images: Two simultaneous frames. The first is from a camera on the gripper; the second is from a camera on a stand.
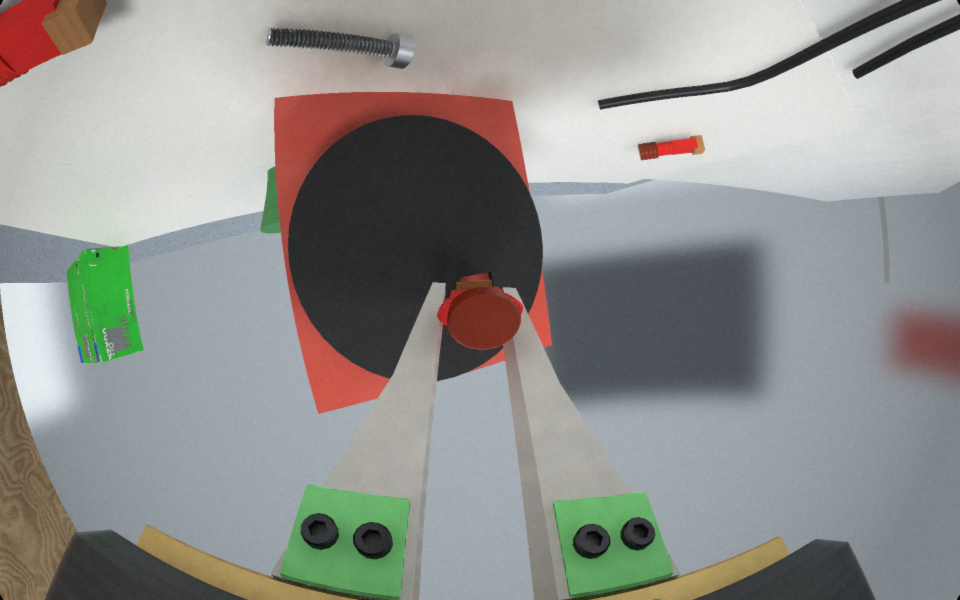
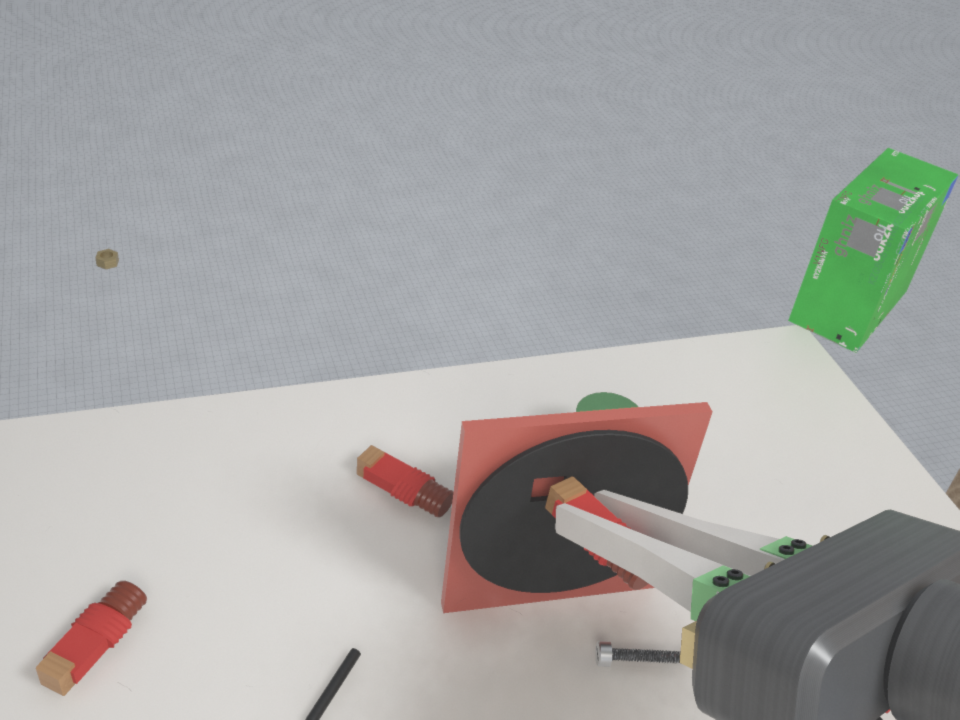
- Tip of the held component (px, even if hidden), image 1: [474, 297]
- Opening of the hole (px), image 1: [478, 292]
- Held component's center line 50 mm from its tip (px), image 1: [483, 319]
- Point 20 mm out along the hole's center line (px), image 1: [505, 293]
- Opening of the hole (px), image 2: [548, 489]
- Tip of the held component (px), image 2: [558, 491]
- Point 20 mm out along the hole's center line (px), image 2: [561, 525]
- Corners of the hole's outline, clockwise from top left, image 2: [534, 478], [567, 475], [562, 499], [529, 502]
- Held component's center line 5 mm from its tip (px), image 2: [566, 499]
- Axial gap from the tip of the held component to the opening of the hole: 3 mm
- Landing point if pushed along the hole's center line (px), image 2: [556, 486]
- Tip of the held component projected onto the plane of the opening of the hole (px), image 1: [470, 297]

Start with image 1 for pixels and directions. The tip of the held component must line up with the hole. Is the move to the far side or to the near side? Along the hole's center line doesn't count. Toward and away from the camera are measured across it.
Far side

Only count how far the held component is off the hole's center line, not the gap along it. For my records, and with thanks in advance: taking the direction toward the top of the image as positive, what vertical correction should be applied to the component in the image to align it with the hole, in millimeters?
+2 mm

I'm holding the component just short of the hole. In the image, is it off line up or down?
down

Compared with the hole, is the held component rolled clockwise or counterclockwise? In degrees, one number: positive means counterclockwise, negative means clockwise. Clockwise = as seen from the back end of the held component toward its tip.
-4

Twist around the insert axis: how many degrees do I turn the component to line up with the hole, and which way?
4°, counterclockwise

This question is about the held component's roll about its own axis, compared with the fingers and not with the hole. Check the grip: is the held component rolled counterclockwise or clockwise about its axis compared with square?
Counterclockwise

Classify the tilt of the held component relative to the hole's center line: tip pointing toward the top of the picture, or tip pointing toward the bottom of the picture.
Up

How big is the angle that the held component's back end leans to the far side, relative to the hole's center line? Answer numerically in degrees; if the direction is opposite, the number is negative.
-25

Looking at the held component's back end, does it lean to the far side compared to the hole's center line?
No
